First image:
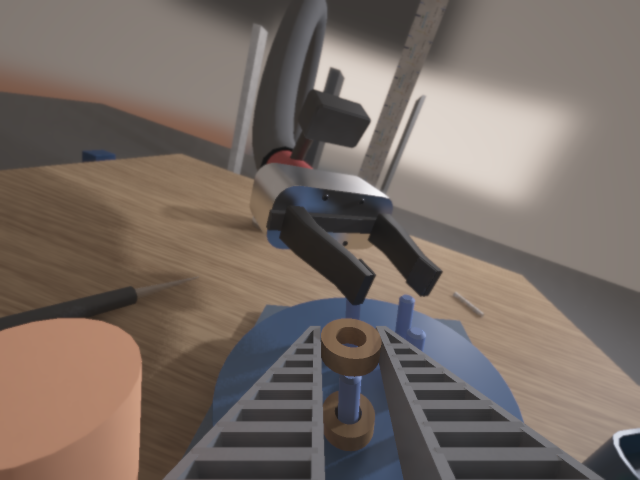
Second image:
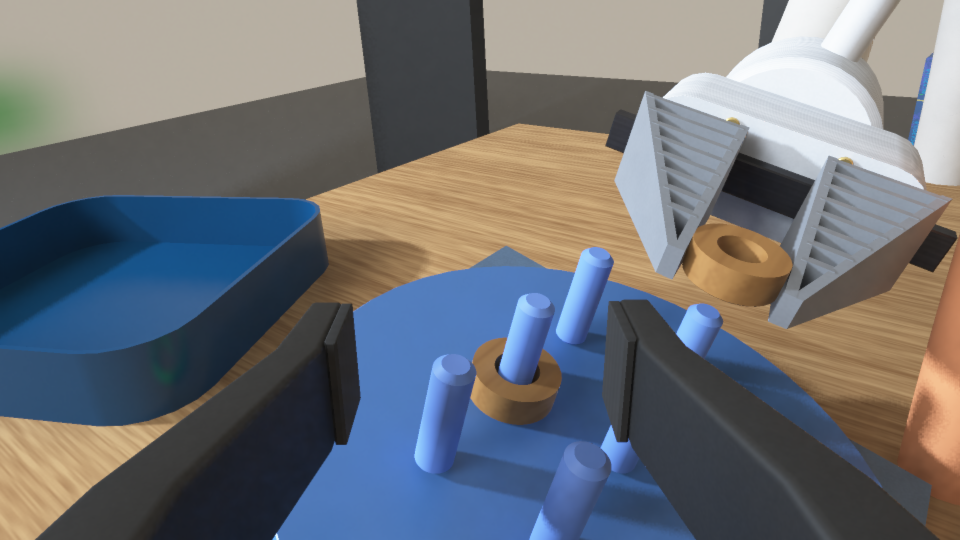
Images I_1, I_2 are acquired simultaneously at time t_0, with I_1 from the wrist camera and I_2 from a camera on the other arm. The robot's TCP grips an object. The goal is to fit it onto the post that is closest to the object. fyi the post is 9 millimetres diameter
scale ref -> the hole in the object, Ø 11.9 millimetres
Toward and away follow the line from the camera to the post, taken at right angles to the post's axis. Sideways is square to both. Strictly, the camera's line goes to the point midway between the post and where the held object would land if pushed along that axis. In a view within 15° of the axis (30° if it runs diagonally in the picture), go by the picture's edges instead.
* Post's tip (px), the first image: (350, 373)
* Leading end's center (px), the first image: (349, 354)
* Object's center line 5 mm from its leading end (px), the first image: (350, 343)
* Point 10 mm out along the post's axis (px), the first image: (351, 353)
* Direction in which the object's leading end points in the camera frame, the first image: [-0.04, 0.93, 0.37]
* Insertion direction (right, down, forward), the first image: [0.00, 0.93, 0.37]
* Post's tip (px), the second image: (707, 311)
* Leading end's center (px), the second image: (729, 278)
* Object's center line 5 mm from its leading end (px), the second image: (736, 261)
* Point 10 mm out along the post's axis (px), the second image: (723, 279)
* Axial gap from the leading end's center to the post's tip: 11 mm
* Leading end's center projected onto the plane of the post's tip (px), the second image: (712, 311)
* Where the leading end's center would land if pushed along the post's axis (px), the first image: (348, 374)

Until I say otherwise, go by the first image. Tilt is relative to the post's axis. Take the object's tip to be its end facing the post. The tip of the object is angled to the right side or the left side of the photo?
It is angled to the left side.

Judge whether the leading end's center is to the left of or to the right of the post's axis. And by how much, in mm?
Left, 1 mm

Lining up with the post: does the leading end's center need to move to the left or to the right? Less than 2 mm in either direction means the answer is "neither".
neither

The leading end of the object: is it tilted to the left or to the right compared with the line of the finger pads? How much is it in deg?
Left, 2.1°
